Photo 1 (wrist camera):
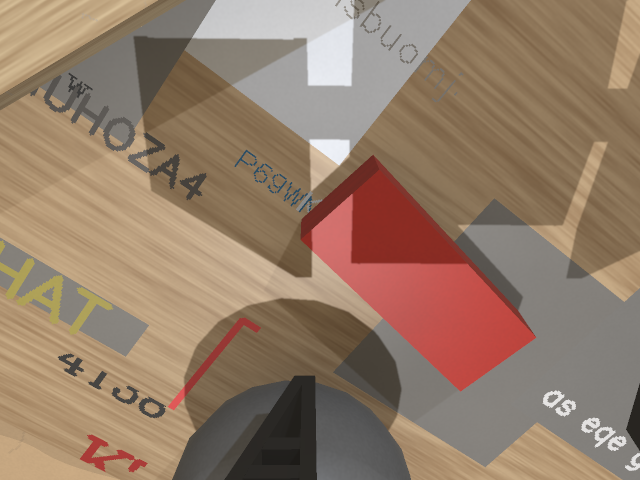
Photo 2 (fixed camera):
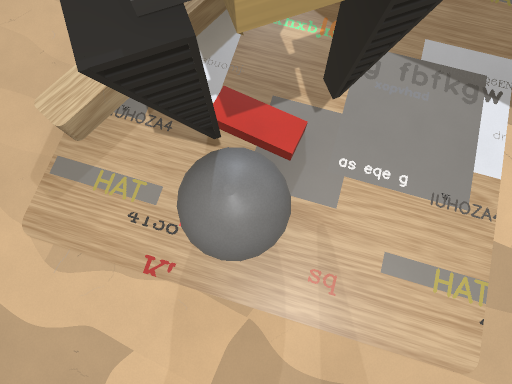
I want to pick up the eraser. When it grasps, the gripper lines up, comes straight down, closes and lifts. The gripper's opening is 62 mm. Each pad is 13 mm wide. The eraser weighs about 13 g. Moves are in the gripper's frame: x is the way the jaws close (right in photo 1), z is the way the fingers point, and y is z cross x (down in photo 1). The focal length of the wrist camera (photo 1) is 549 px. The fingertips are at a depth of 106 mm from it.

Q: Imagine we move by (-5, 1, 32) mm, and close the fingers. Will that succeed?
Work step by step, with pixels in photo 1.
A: Open fingertips: (295, 318) and (544, 318)
Their height above the table: 7 mm
Way in: clear.
The fingers overlap it by 5 mm from their tips.
Width at the pads: 38 mm
Once gripped, the pads press on it head-on.
Weight: about 13 g
Center of mass: (418, 278), 14 mm horizontally from the middle of where it's gripped
The pads can hold that.
Answer: Yes

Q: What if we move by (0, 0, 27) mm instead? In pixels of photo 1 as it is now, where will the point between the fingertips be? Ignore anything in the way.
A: (445, 327)

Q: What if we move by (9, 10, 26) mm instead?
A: (478, 366)
